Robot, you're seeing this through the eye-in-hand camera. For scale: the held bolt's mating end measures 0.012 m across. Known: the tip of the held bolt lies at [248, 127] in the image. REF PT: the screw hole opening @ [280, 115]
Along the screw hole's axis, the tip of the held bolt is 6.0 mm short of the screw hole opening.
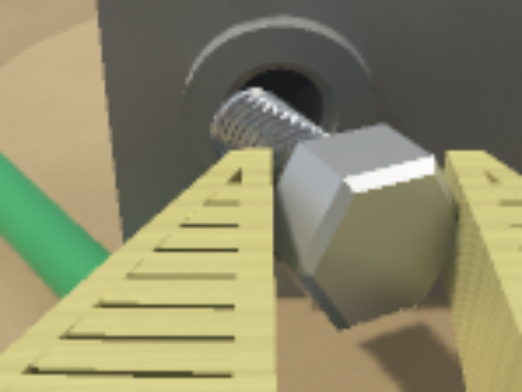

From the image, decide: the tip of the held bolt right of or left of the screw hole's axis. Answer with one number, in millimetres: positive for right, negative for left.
-4
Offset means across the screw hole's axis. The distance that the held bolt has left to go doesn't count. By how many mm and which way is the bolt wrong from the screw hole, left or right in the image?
4 mm left
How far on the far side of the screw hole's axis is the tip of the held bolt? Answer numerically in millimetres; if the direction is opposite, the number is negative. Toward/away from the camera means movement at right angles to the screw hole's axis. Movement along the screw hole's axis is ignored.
-1
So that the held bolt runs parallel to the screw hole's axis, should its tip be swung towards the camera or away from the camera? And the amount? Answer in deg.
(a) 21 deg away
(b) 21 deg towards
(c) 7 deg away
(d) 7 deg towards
d
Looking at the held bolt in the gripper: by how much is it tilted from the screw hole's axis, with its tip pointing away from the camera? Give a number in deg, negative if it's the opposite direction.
+7
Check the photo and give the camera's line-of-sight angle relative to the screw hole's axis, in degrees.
29
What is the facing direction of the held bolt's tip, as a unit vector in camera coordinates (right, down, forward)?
[-0.43, -0.43, 0.79]
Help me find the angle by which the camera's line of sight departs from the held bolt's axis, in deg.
33
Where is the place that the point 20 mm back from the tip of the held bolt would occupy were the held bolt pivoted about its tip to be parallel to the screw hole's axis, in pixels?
[246, 212]
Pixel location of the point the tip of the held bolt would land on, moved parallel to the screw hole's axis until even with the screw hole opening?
[249, 107]
